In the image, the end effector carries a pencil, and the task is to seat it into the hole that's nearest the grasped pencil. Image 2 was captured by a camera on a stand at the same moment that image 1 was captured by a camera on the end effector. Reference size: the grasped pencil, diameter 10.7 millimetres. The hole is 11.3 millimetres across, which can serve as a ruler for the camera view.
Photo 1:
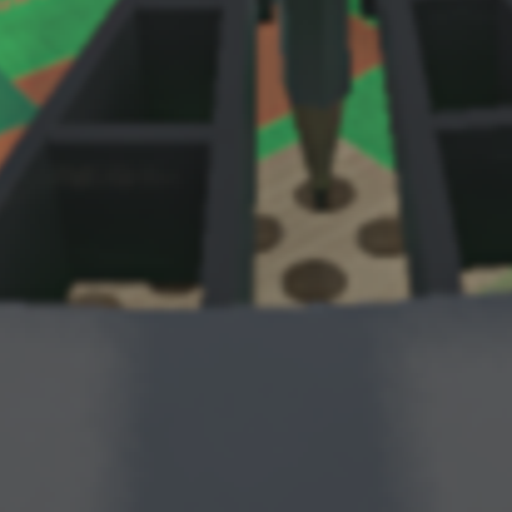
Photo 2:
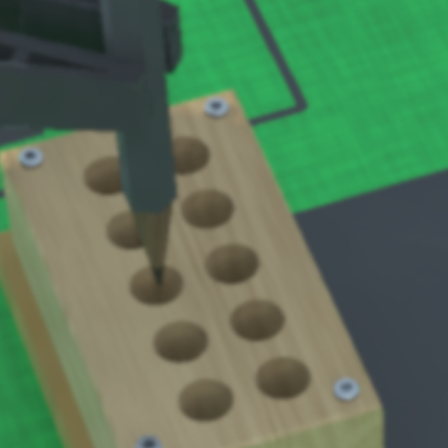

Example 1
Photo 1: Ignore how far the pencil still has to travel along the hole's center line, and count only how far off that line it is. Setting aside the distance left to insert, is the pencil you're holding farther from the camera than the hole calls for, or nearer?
Nearer
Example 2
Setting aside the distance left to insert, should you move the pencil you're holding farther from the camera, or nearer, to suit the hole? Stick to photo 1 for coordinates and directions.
Farther
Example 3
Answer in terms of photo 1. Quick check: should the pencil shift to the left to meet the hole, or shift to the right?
It should shift to the left.
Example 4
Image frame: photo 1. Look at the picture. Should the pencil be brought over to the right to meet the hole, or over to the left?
left
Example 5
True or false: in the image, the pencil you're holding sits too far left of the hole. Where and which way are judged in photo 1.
False
